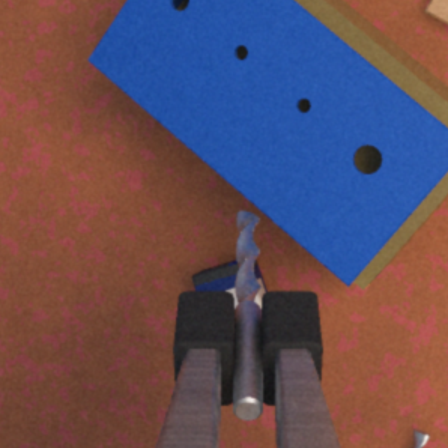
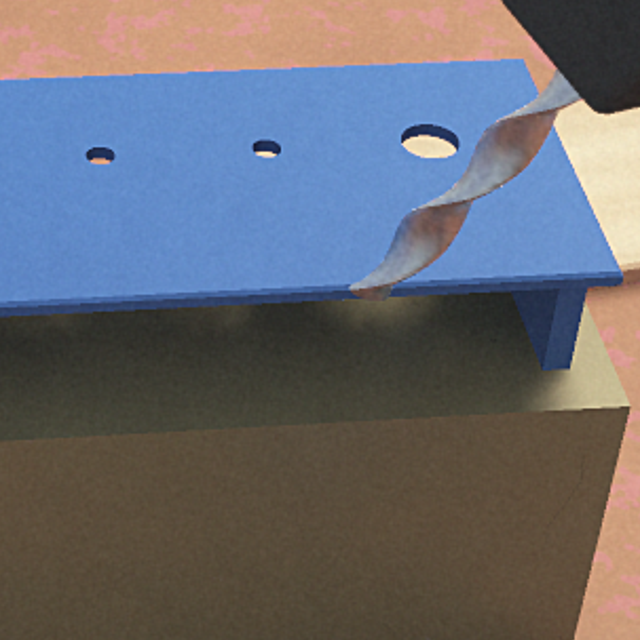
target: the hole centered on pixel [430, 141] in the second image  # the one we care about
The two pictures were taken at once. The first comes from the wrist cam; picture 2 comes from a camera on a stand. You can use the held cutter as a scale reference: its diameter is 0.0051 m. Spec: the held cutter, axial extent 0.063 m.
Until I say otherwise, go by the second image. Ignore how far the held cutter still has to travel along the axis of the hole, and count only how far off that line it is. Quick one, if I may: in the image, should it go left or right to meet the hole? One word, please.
right

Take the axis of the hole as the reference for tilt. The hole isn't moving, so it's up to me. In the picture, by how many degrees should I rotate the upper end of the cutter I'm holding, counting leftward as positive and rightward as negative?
29.0°

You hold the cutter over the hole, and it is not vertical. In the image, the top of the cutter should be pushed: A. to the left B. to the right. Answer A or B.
A

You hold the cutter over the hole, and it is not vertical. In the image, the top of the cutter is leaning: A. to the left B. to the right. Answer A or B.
B

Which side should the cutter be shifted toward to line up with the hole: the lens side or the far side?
the far side
